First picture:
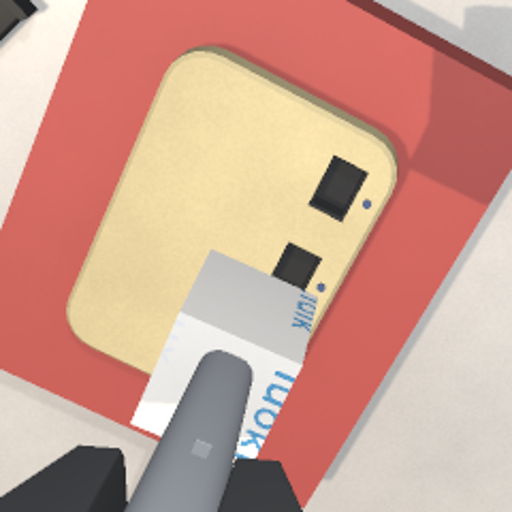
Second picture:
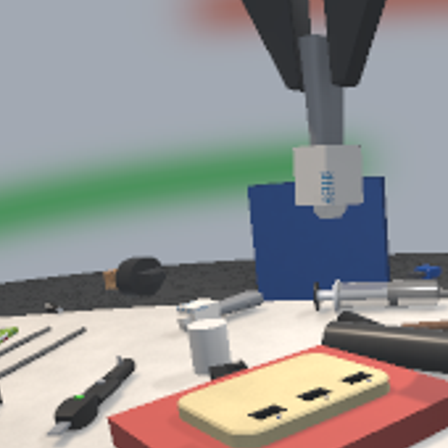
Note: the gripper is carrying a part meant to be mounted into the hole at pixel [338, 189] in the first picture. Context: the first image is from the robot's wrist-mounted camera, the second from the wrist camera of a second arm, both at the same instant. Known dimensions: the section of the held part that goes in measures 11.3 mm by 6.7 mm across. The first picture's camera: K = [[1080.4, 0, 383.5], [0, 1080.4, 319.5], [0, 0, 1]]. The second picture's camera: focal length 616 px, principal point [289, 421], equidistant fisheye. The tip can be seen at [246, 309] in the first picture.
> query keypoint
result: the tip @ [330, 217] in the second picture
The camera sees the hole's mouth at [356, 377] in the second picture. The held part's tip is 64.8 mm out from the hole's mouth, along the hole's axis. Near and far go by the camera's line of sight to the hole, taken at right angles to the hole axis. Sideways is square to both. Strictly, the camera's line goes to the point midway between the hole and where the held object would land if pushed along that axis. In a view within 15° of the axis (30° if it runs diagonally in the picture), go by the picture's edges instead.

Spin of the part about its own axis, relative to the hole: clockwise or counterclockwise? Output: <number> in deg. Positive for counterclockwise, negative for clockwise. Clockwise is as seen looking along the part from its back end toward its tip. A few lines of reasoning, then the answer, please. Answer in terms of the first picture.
Across its tip, its midline runs from [234, 304] to [258, 314]
Matched to the hole, that would run from [234, 303] to [258, 315]
So it's rolled about 2° counterclockwise
Answer: 2

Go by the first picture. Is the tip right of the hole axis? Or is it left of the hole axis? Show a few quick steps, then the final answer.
Tip at [246, 309], hole at [338, 189]
Gap along the axis ≈ 64.8 mm
Pushed straight in, it lands at [302, 174]
Its miss has a component of 38.7 px left
Scale that way ≈ 4.71 px/mm
Offset = 38.7 / 4.71 = 8.2 mm
Answer: Left

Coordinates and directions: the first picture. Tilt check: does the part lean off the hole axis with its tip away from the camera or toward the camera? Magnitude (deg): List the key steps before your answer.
Tip at [246, 309]
50 mm back along its center line: [181, 484]
If it were straight, that would be at [169, 496]
The difference has a component of 14.4 px toward the camera
At about 6.77 px/mm, that's 14.4 / 6.77 = 2.1 mm
Its back end leans asin(2.1 / 50) = 2° that way, so its tip points away from the camera
Answer: Away, 2°

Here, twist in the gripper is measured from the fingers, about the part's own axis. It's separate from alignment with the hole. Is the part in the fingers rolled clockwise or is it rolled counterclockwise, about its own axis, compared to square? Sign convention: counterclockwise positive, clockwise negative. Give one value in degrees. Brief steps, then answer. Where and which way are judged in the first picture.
Across its tip, its midline runs from [234, 304] to [258, 314]
Square in the fingers, that would run from [233, 308] to [259, 310]
So it's rolled about 22° clockwise
Answer: -22

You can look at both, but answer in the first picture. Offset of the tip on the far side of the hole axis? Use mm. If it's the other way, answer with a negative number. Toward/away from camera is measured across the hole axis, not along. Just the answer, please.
-0.2

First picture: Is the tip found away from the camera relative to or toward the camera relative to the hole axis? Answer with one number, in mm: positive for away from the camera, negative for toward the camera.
-0.2

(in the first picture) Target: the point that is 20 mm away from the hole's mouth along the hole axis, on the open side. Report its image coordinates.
[327, 223]

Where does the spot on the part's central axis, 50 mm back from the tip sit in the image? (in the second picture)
[324, 90]

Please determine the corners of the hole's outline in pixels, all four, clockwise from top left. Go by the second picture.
[340, 379], [360, 372], [372, 375], [352, 383]

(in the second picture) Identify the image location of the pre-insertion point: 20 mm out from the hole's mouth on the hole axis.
[353, 330]

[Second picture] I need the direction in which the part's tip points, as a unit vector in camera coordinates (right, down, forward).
[0.05, 0.92, 0.39]

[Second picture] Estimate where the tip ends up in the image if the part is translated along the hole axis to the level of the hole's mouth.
[341, 374]
